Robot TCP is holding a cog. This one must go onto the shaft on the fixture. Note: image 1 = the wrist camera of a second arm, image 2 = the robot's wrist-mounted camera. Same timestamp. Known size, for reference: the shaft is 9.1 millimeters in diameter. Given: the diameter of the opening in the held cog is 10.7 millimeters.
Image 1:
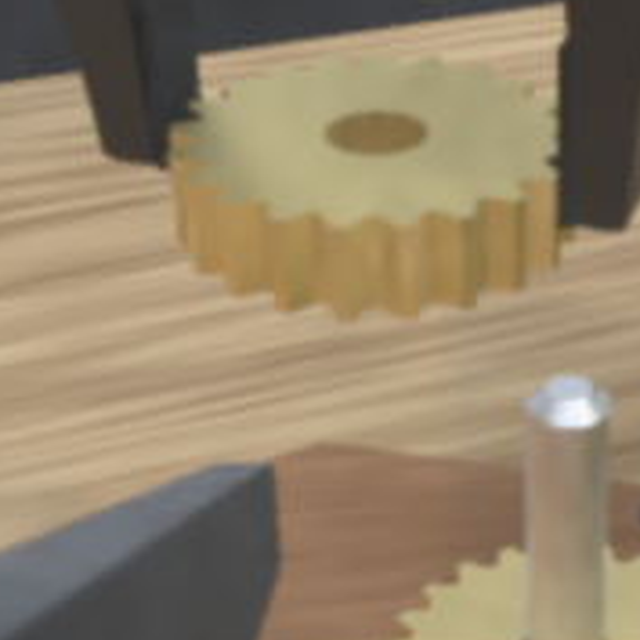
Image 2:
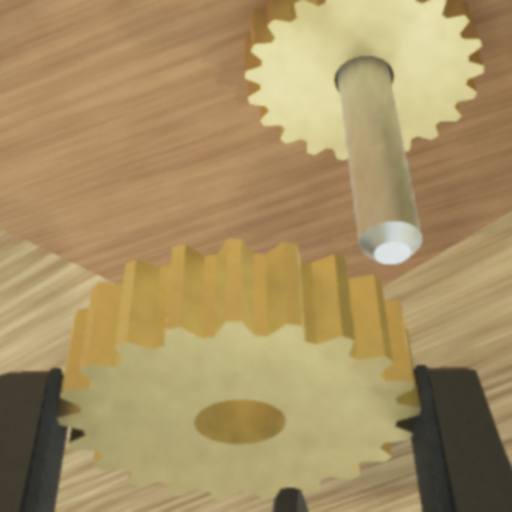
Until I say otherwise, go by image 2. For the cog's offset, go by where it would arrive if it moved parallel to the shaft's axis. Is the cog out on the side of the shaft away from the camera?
No
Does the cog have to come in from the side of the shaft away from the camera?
No
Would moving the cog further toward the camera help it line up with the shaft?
No
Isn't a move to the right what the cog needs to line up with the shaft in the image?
Yes
